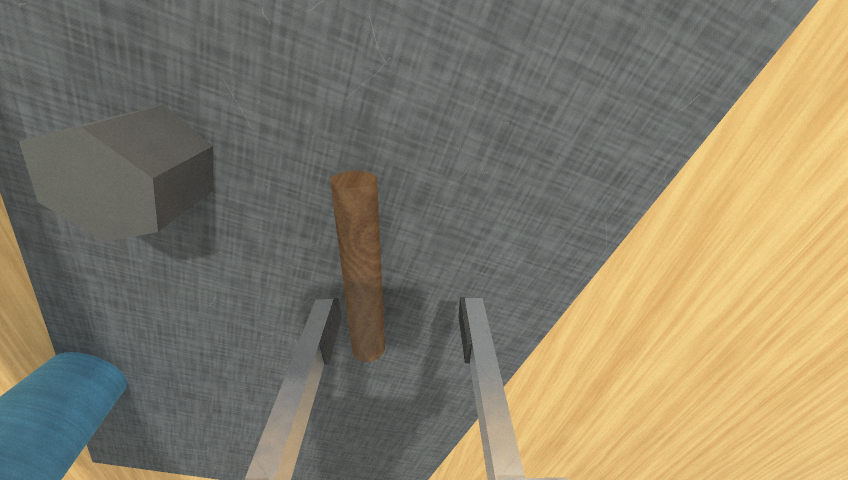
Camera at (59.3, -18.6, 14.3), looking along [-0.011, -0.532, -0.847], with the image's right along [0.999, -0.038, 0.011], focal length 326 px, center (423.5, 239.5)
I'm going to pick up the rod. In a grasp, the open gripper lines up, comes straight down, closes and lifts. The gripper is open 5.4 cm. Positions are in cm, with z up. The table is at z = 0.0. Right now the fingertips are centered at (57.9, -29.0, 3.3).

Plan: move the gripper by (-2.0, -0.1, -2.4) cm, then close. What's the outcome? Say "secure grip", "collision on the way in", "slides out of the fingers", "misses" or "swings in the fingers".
secure grip

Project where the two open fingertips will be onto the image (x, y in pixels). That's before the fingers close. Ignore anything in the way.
(312, 278) and (416, 277)

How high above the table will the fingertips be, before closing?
1.0 cm
